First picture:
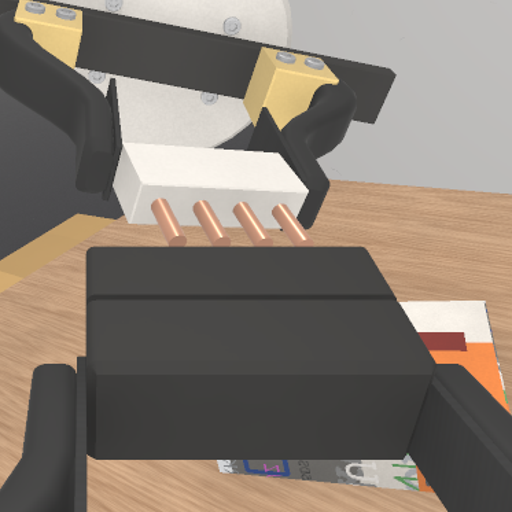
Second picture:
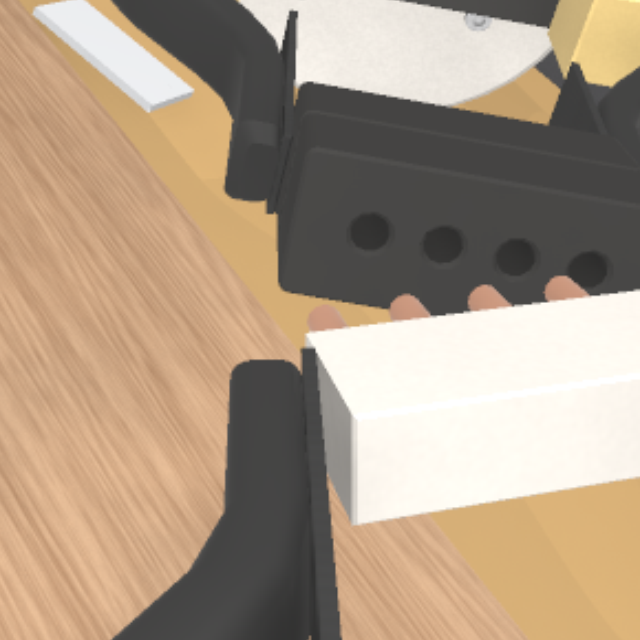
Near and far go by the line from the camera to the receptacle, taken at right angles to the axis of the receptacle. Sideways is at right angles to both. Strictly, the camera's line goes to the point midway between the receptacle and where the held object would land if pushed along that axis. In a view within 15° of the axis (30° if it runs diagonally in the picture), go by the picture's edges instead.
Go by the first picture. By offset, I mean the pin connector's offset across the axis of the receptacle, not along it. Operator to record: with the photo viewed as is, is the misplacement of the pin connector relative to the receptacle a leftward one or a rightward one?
Rightward

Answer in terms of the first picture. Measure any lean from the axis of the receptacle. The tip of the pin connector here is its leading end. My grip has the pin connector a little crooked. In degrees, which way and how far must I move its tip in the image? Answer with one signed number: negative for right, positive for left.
9°

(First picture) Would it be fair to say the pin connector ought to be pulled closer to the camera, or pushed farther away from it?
pulled

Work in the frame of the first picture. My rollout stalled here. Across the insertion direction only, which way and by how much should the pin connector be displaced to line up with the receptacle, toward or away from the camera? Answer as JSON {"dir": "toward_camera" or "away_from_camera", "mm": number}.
{"dir": "toward_camera", "mm": 2}

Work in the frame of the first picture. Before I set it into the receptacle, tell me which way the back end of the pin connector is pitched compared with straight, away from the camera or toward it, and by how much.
Toward the camera by 9°

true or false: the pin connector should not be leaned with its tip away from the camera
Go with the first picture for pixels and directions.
true

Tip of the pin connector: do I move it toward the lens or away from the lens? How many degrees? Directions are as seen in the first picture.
Toward the lens, 9°
